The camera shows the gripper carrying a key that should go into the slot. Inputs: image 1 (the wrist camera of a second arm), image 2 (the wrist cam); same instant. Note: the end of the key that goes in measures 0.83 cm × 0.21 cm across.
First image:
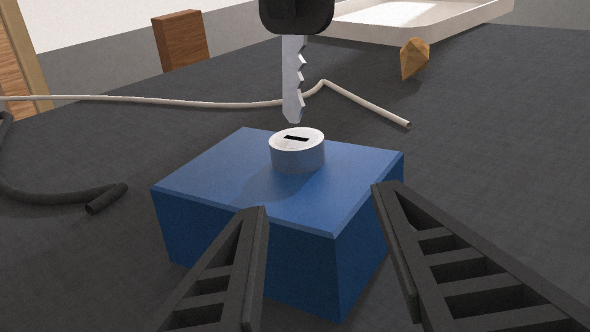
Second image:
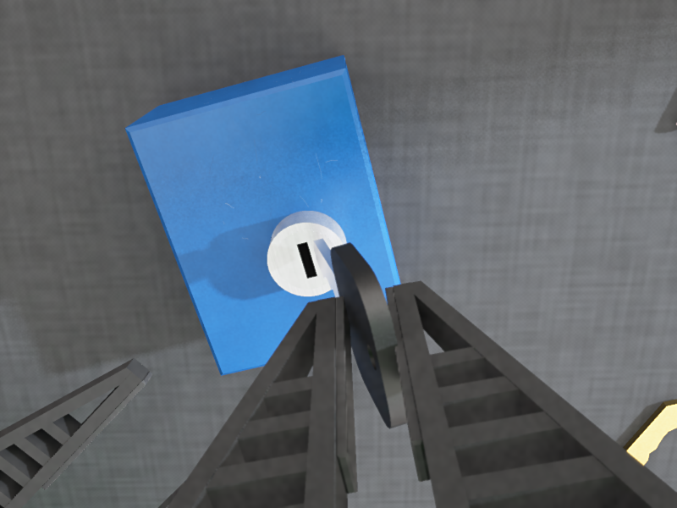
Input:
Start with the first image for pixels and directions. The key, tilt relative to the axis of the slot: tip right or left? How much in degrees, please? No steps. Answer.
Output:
6 deg left

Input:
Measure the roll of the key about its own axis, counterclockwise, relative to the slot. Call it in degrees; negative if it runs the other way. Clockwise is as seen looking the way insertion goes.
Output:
-3

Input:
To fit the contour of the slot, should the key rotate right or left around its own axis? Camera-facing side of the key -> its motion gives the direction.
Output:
Right

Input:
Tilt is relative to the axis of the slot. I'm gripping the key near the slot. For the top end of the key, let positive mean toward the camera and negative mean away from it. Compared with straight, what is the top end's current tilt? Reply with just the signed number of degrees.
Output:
-11

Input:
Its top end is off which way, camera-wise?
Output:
Away from the camera.

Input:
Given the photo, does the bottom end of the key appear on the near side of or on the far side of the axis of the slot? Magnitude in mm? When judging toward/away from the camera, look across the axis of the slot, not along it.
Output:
4.4 mm to the far side

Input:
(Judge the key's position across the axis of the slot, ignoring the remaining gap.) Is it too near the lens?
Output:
No
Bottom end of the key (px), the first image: [294, 122]
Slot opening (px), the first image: [296, 138]
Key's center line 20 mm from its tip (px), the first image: [294, 60]
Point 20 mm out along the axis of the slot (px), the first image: [289, 78]
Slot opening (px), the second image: [307, 260]
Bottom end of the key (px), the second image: [319, 253]
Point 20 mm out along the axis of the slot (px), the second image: [303, 300]
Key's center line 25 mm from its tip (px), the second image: [345, 295]
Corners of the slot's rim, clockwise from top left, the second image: [296, 244], [307, 241], [317, 276], [307, 278]
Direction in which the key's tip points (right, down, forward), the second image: [-0.21, -0.31, 0.93]
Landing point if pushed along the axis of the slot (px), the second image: [320, 246]
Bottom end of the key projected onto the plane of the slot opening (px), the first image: [295, 133]

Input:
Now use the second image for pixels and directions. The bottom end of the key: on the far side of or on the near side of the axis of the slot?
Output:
Near side

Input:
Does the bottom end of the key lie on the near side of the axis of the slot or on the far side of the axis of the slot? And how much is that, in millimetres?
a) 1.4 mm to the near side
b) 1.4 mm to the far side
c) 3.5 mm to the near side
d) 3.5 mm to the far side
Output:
c
